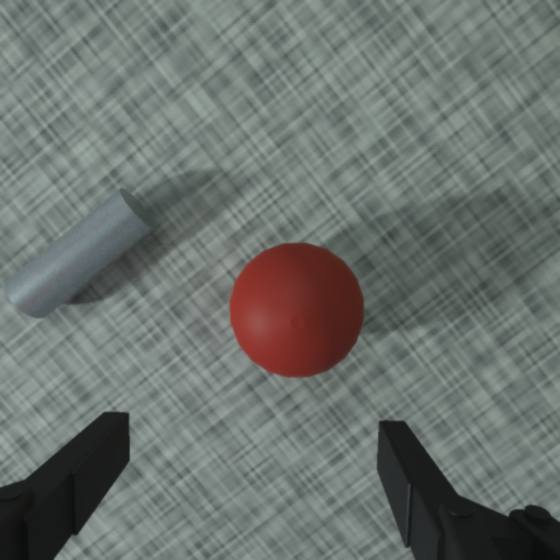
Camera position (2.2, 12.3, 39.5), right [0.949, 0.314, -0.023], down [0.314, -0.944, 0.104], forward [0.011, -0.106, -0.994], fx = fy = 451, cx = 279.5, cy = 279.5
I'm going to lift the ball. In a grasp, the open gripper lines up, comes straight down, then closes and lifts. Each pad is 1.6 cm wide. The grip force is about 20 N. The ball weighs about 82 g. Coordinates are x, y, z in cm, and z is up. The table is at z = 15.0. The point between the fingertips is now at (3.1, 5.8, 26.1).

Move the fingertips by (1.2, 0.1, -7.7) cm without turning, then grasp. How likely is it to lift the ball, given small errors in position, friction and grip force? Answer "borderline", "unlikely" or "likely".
unlikely

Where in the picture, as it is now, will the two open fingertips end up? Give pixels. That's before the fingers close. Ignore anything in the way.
(212, 370) and (372, 374)
